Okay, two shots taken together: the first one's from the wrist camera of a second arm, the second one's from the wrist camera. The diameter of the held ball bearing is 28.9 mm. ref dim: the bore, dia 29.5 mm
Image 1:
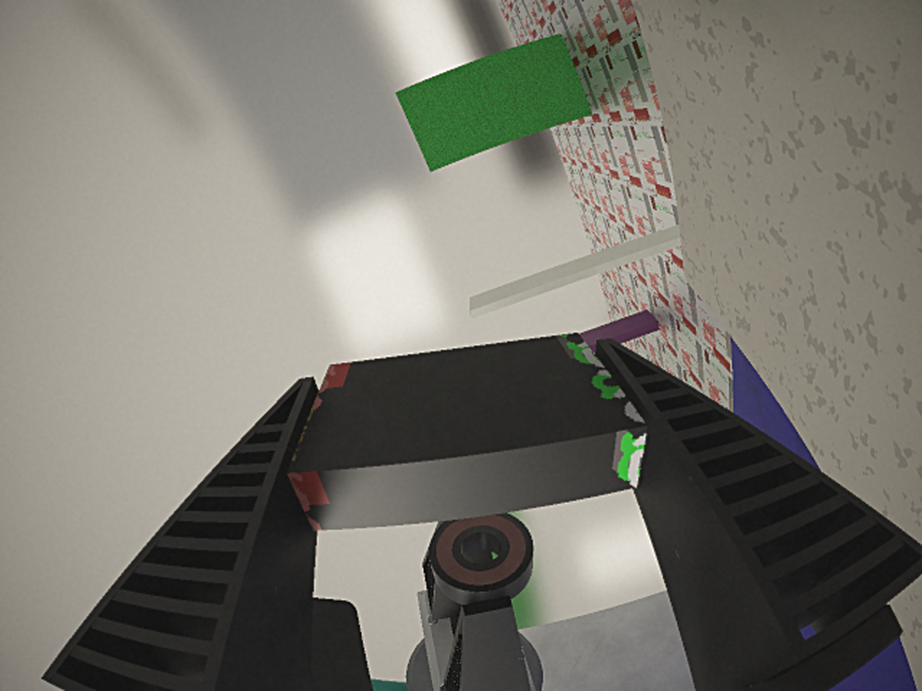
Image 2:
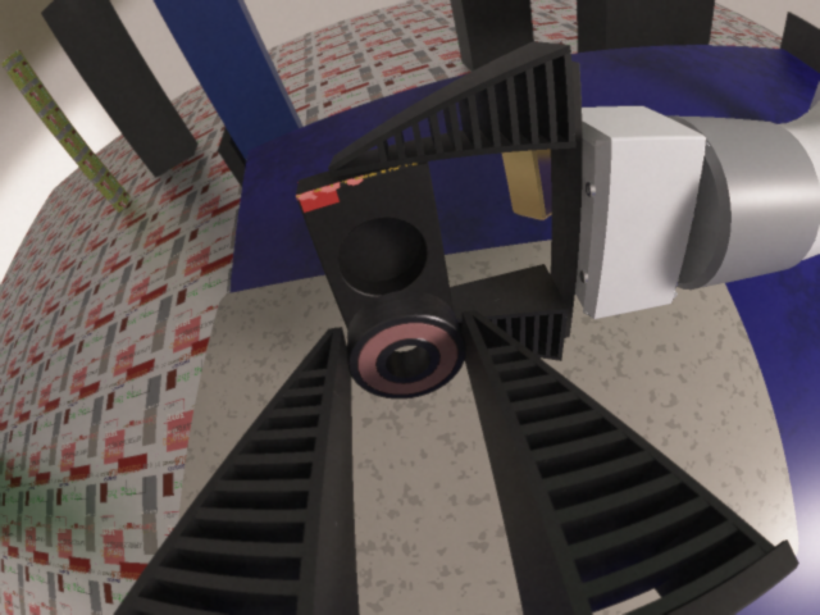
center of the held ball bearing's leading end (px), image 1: [480, 547]
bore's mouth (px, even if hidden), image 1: [459, 452]
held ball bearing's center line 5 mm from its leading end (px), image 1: [481, 557]
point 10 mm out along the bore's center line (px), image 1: [463, 484]
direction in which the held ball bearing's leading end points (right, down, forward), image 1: [-0.10, -0.88, -0.47]
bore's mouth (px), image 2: [383, 259]
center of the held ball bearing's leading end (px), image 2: [403, 336]
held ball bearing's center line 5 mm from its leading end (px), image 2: [405, 349]
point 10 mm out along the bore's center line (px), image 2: [387, 275]
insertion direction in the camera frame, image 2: [-0.19, -0.61, 0.77]
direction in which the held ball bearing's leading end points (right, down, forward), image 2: [-0.15, -0.61, 0.78]
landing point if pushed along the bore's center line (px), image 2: [383, 264]
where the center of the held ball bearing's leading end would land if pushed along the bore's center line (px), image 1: [467, 450]
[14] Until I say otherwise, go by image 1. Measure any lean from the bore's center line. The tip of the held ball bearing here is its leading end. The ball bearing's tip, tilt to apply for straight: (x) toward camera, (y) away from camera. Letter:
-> y
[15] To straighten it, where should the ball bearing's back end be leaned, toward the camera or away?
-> It should be leaned toward the camera.
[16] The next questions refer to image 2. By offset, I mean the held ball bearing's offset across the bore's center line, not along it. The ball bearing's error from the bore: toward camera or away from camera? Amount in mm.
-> Away from camera, 2 mm.
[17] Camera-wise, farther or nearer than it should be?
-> Farther
